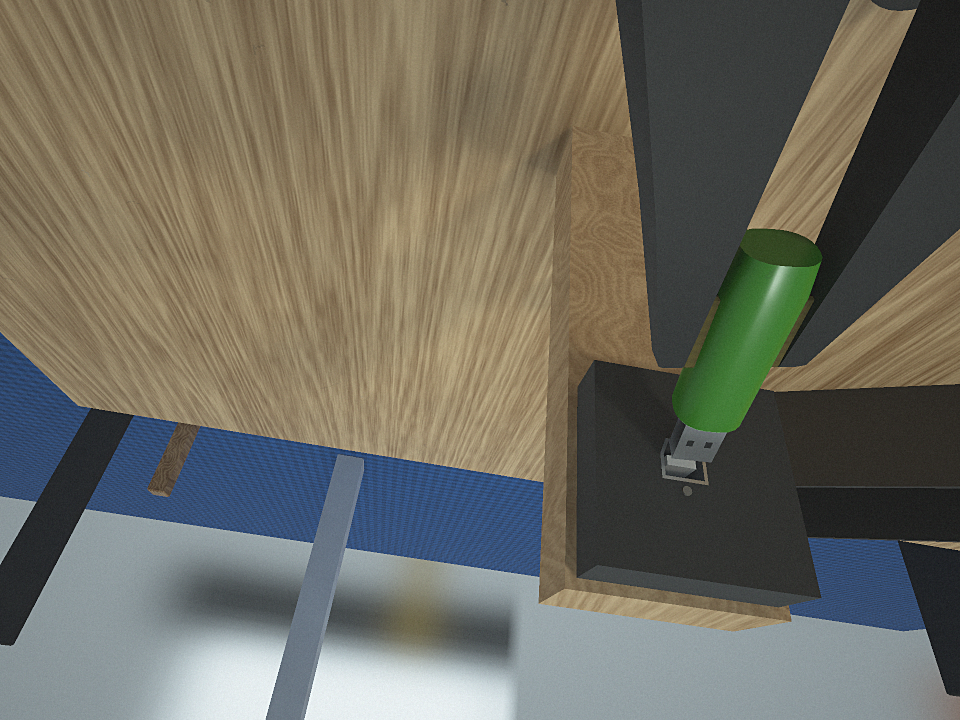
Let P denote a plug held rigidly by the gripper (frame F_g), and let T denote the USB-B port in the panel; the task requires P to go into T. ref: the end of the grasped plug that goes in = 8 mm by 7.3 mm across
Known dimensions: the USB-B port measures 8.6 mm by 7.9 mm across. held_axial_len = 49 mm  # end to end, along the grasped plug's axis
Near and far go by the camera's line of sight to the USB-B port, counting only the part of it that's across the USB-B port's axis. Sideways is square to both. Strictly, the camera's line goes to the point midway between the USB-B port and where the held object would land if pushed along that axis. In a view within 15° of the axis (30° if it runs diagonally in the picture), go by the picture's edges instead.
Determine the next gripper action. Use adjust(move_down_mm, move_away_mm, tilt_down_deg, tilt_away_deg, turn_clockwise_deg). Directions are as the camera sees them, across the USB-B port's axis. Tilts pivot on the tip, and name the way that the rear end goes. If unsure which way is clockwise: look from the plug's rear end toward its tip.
adjust(1.5, -1.9, 16, -2, -2)

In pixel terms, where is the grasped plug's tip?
[688, 447]

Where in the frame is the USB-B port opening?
[683, 460]

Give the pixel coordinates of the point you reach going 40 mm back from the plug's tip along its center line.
[757, 294]

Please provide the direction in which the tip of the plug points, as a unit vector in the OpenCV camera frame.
[0.00, 0.73, 0.69]

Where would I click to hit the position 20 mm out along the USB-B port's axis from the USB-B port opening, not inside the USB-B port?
[735, 420]

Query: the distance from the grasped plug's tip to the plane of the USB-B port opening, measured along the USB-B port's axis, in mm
2 mm

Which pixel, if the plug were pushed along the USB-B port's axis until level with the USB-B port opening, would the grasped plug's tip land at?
[683, 450]
